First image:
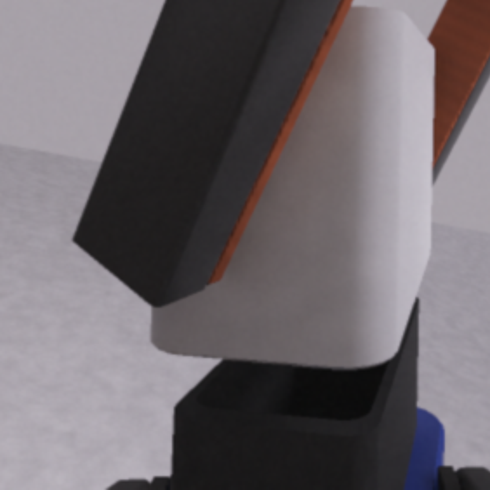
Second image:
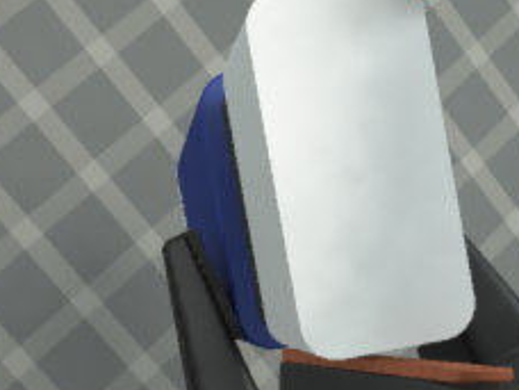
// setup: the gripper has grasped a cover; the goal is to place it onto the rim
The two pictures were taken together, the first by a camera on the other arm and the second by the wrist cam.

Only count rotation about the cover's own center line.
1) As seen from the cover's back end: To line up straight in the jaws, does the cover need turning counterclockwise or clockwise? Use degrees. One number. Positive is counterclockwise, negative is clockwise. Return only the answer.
-13
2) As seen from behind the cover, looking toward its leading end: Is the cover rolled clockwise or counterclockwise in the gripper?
Counterclockwise
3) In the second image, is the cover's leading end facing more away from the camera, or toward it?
Away
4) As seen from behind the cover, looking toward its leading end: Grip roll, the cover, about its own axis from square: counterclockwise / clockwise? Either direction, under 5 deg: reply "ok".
Counterclockwise
